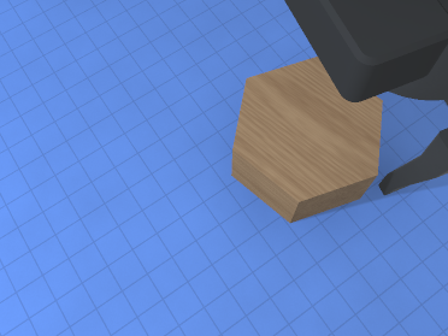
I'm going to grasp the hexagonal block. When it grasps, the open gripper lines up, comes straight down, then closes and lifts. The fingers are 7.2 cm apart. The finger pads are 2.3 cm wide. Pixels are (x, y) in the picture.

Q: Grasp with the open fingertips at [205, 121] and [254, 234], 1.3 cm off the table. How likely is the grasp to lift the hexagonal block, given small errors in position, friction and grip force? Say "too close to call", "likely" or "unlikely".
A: unlikely
